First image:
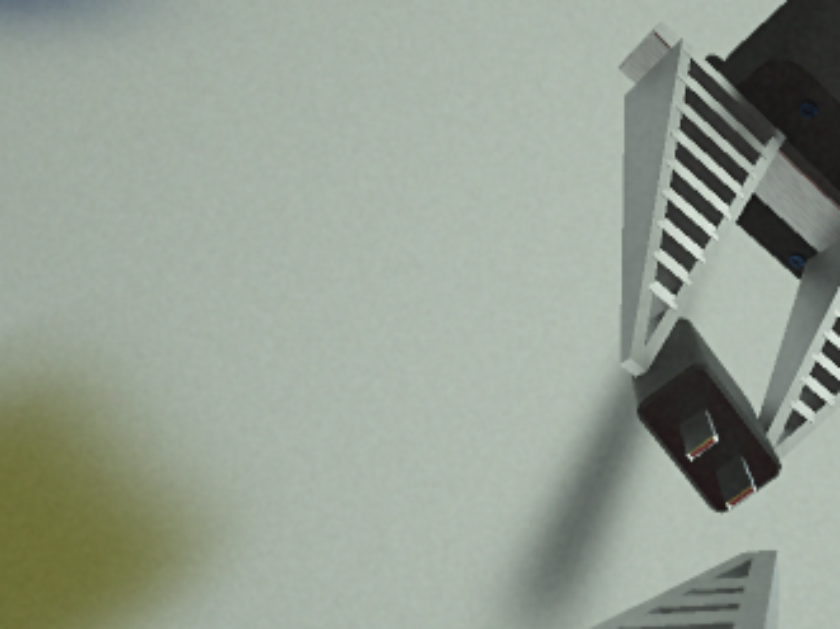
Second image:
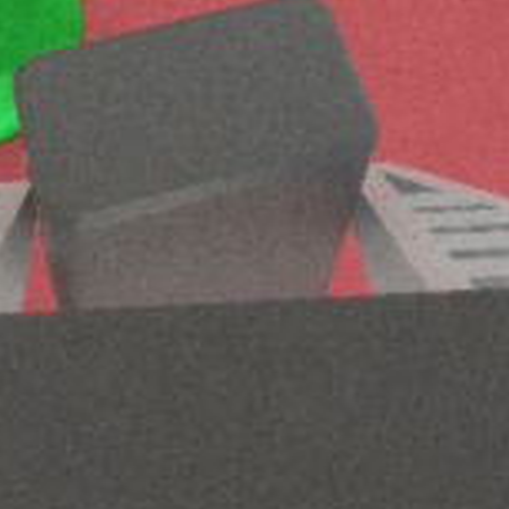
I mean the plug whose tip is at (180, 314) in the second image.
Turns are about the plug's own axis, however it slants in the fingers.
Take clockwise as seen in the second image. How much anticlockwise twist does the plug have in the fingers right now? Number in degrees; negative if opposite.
+13
